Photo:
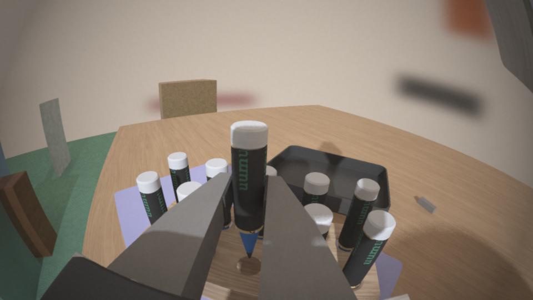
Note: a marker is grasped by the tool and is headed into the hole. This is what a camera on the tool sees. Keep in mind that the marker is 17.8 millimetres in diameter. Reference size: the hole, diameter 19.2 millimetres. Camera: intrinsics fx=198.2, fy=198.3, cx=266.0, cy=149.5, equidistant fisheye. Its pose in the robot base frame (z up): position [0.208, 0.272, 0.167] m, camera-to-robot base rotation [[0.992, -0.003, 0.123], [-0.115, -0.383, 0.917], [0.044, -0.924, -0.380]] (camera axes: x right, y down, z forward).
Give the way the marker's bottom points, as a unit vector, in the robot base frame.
[0.00, 0.00, -1.00]

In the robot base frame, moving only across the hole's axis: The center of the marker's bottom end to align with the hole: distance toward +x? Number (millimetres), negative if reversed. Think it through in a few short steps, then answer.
Move to the right ≈ -0.2 mm, along [1.00, -0.04, 0.00]
Move further from the camera ≈ -0.9 mm, along [0.04, 1.00, 0.00]
x: -0.2 × 1.0 + -0.9 × 0.04 = -0.2 mm
Answer: -0.2

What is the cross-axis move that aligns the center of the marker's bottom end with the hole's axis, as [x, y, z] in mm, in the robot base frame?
[-0.2, -0.9, 0.0]

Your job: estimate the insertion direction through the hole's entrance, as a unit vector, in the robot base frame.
[0.00, 0.00, -1.00]

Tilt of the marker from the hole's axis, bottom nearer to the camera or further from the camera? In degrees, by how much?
0°

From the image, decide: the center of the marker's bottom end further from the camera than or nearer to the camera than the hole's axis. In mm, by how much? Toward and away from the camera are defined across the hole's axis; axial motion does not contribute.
0.9 mm further

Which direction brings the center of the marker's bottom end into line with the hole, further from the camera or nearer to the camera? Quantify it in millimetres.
0.9 mm nearer
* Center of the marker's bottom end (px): (249, 257)
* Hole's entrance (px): (249, 264)
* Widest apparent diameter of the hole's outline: 25 px
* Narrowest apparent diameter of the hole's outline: 20 px
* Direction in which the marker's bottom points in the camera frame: [-0.04, 0.92, 0.38]
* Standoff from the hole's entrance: 8.5 mm
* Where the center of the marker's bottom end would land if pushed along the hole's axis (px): (249, 263)
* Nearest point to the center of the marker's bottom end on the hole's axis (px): (249, 258)
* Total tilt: 0°
